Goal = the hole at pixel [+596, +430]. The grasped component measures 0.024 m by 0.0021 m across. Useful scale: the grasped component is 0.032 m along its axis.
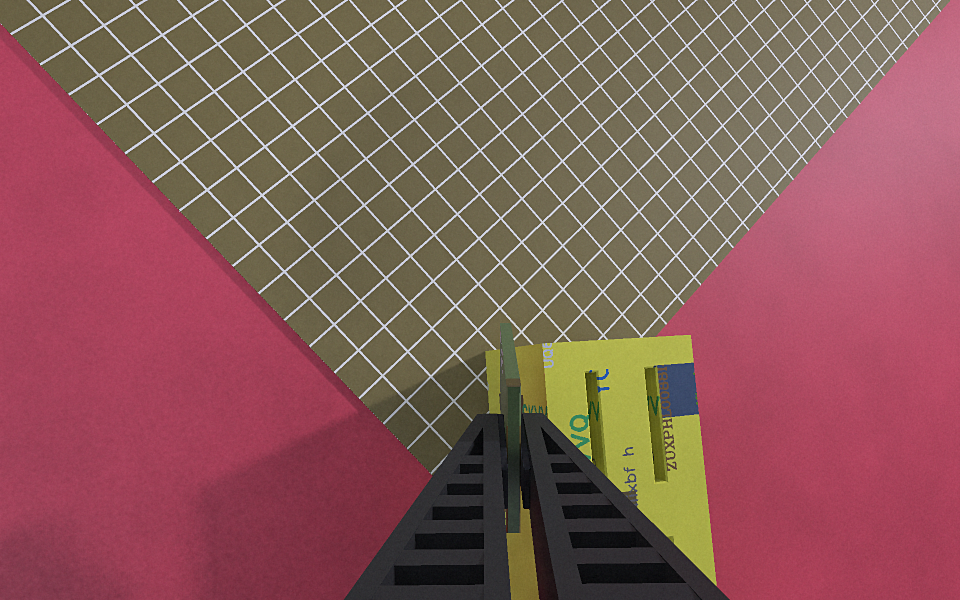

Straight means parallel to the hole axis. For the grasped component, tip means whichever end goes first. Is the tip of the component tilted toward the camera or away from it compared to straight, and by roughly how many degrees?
Away from the camera, 15°

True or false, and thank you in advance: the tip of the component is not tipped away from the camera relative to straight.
False

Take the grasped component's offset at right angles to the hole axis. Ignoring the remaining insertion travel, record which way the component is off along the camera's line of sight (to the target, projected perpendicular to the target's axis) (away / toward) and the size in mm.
Toward, 23.0 mm

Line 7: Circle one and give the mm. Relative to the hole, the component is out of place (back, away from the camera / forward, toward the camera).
Forward, toward the camera, 23.0 mm

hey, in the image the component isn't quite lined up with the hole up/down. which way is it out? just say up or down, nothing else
up

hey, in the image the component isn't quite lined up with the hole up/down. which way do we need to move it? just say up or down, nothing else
down

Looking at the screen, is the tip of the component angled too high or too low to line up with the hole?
Too high

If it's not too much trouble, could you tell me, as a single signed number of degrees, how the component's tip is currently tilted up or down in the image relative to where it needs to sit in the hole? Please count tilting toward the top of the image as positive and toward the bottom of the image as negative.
+23°
